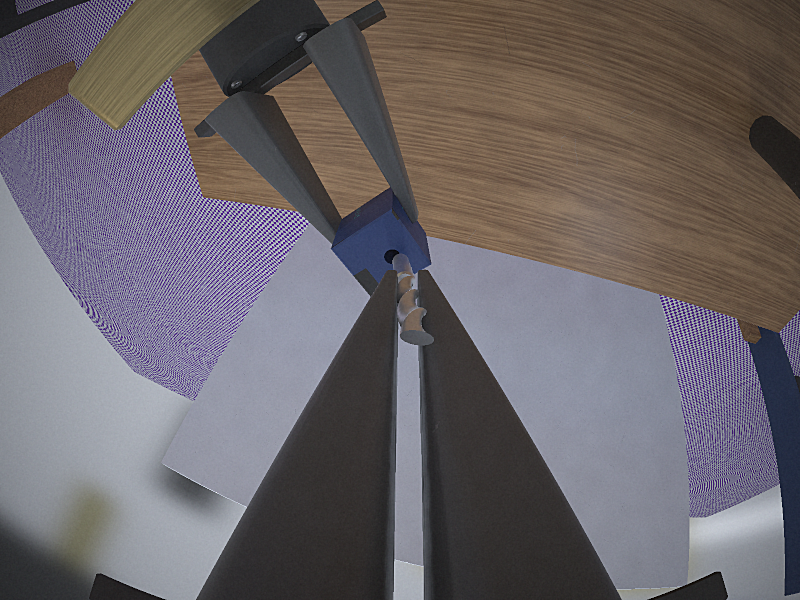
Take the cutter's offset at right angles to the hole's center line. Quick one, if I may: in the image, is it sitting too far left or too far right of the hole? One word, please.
right
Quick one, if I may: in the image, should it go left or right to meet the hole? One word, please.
left
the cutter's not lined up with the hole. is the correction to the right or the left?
to the left
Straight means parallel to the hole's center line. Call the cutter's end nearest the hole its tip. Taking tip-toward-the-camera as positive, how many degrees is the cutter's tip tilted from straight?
-18 degrees
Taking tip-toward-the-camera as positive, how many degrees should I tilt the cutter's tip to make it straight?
18 degrees
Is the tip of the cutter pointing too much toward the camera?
No
